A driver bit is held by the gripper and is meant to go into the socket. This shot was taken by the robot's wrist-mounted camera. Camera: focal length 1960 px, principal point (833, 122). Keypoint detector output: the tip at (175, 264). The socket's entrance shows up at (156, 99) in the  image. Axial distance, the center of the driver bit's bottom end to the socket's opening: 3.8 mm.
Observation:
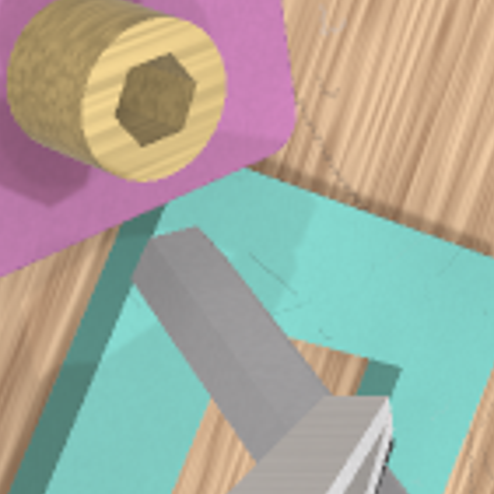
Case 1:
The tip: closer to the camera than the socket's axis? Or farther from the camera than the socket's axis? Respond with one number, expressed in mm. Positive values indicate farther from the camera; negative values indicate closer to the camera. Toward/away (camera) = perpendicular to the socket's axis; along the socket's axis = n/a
7
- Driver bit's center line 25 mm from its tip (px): (274, 400)
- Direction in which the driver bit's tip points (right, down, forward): [-0.57, -0.40, 0.72]
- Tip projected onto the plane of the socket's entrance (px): (150, 252)
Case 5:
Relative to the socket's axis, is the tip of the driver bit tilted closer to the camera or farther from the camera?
Farther
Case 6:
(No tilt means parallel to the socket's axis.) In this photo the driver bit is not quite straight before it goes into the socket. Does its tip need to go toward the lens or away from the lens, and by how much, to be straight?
Toward the lens, 13°
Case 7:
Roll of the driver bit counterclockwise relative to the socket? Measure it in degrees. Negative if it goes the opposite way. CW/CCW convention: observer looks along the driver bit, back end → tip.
0
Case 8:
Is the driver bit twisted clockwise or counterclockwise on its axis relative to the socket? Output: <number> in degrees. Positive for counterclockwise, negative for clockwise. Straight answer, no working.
0
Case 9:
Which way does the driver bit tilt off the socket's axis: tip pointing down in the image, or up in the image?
Up
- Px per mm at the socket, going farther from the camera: 8.8
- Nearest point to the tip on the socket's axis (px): (182, 109)
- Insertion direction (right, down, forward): [-0.81, -0.24, 0.53]
